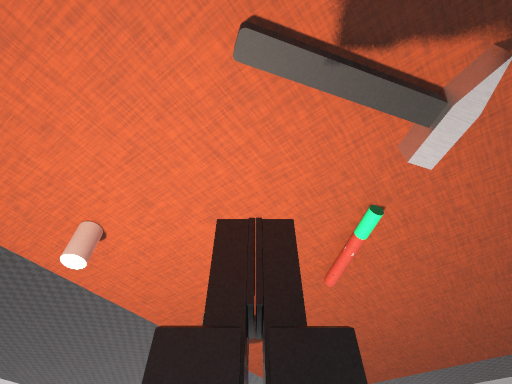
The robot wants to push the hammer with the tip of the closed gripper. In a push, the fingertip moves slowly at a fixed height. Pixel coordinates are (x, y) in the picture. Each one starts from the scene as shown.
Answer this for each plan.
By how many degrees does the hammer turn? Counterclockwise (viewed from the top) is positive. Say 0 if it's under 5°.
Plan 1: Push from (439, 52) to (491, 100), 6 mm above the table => -46
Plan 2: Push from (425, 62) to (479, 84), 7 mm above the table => -27
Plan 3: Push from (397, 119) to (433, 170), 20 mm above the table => 39
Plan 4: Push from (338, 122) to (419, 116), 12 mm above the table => -23
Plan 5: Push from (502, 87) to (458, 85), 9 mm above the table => 27
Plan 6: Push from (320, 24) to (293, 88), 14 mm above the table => 18
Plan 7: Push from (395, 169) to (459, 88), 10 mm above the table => 32
